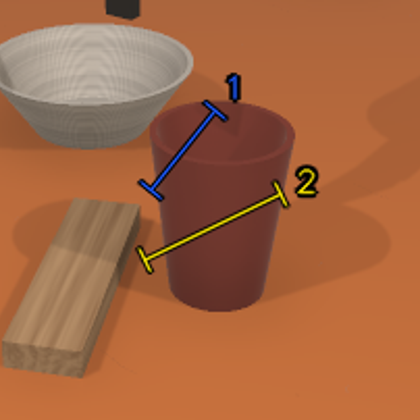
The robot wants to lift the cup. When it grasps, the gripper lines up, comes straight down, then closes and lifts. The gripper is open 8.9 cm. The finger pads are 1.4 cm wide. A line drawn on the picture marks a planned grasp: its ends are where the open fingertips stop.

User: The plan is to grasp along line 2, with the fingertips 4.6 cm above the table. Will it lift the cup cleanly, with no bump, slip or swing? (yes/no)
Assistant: no
